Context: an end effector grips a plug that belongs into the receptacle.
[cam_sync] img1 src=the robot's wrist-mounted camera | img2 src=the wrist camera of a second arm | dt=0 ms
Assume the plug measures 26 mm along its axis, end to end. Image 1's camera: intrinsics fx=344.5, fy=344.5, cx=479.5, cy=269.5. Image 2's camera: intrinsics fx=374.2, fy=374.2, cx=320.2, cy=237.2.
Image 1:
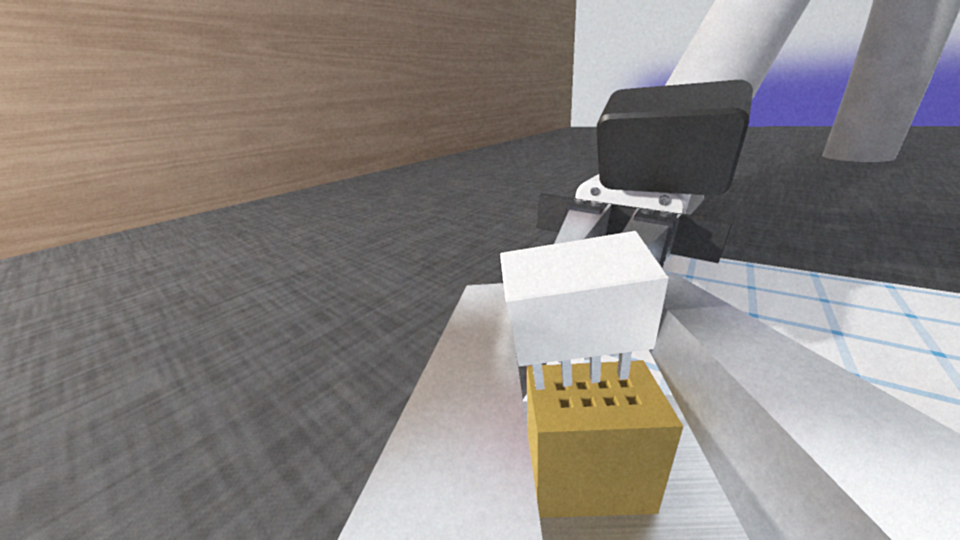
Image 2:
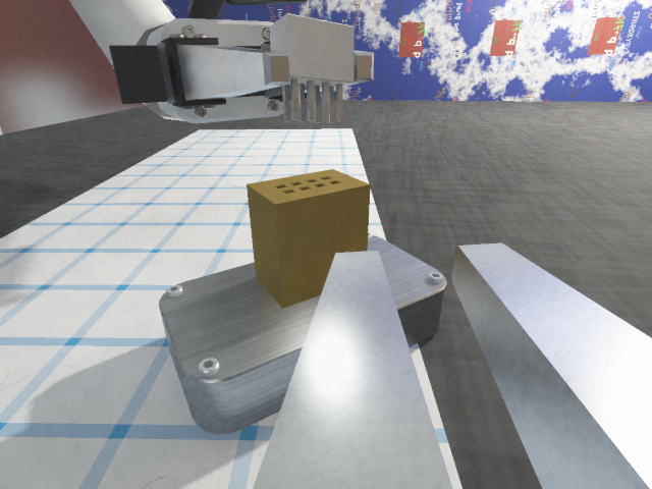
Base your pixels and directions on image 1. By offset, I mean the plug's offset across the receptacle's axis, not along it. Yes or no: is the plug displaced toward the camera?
Yes

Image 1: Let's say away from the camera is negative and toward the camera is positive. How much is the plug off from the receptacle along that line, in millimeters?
+10.7 mm

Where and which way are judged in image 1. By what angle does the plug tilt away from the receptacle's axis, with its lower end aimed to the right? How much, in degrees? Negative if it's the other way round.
2

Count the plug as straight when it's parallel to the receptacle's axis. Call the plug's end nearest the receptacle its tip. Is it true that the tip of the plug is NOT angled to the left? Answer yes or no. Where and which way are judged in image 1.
yes

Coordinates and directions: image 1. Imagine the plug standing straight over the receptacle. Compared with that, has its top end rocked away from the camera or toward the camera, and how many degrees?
Toward the camera, 13 degrees.

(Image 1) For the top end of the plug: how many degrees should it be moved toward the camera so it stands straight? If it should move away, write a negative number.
-13°
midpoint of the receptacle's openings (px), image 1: (596, 392)
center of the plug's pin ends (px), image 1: (577, 369)
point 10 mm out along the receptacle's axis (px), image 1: (599, 359)
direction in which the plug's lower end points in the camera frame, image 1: [0.18, 0.77, 0.61]
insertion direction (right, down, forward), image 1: [0.07, 0.89, 0.45]
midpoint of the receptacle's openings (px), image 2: (308, 184)
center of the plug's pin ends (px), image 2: (313, 121)
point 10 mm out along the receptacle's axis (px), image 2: (307, 149)
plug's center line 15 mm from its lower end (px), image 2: (312, 67)
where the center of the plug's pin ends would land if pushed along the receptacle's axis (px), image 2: (314, 173)
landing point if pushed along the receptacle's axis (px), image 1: (573, 425)

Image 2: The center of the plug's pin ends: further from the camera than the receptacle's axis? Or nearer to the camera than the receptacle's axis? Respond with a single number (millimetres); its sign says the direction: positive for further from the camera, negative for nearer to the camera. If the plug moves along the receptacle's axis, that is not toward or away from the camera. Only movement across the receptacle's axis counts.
11.3

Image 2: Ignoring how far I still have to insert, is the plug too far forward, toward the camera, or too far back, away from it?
It's too far back.
